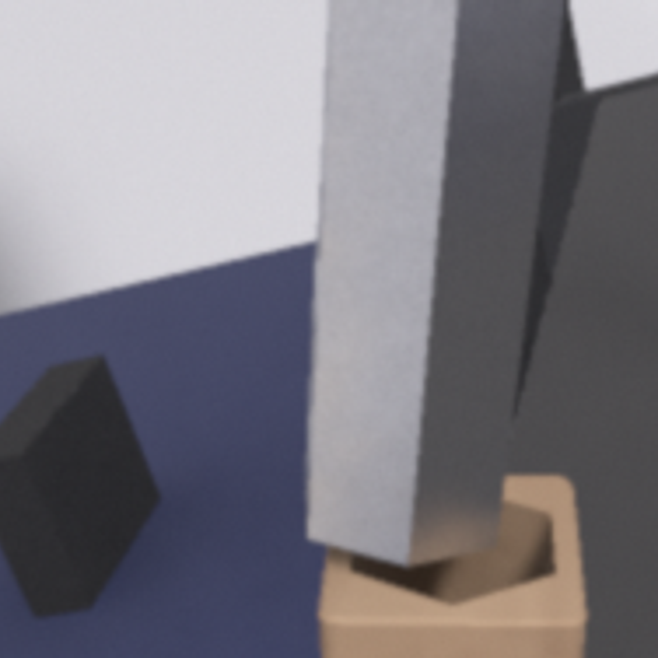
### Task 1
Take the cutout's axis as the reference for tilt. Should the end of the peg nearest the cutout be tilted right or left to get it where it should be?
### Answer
right
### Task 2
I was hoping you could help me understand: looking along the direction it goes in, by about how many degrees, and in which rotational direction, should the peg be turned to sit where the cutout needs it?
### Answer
6.1° clockwise
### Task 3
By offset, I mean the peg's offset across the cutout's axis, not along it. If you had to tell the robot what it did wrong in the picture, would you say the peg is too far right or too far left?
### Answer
I'd say it's too far left.
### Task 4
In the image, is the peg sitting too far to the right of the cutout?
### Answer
No
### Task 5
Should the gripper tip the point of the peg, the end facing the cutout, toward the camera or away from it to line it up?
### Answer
Away from it
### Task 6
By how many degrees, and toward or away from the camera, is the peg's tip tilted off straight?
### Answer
8.0 degrees, toward the camera.
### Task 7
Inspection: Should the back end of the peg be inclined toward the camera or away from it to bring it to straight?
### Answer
The back end should be inclined 8.0° toward the camera.
